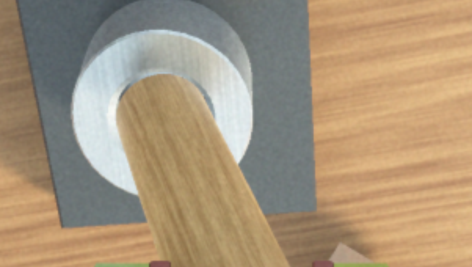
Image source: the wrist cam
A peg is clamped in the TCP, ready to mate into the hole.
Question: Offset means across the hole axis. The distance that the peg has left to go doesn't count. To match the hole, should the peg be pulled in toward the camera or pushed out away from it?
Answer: Pushed out
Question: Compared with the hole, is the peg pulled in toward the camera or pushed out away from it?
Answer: Pulled in
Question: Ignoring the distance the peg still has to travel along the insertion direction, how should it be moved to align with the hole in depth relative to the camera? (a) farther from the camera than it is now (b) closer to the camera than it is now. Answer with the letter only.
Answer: a
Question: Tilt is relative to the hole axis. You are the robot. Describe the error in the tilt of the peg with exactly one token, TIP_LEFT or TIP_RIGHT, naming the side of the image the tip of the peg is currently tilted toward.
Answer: TIP_LEFT
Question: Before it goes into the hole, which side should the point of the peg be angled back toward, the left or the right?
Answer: It should be angled back toward the right.
